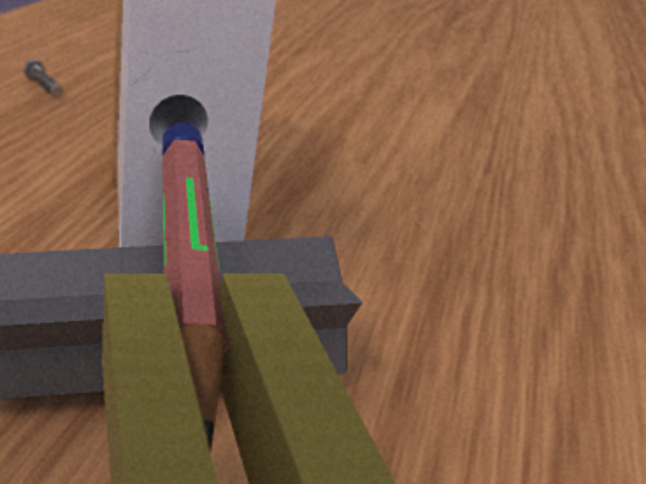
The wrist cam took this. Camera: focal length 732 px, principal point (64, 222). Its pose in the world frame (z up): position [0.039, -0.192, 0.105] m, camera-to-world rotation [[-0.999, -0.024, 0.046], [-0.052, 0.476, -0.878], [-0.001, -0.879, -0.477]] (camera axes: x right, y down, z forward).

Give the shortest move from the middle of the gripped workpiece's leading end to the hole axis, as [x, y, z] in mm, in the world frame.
[0.0, 0.0, 0.1]
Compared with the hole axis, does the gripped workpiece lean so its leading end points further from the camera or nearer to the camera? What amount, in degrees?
1° nearer
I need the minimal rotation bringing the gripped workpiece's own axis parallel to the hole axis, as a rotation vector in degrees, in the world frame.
[2, 0, 3]
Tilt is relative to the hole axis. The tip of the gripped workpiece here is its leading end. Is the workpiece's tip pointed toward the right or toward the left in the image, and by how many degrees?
Toward the right, 4°
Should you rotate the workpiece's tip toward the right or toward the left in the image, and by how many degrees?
Toward the left, 4°
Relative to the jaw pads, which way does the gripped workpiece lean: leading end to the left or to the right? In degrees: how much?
6° right
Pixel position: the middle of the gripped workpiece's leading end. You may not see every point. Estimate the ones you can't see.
(182, 139)
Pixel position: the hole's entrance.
(178, 122)
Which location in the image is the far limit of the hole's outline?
(184, 148)
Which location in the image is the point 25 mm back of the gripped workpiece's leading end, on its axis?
(186, 196)
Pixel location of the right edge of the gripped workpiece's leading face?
(197, 136)
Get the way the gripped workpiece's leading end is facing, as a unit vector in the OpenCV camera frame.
[0.11, -0.51, 0.85]
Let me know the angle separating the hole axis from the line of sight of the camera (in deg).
21
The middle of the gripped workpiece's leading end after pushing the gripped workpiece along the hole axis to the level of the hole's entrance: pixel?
(178, 123)
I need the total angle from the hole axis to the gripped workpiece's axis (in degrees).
4
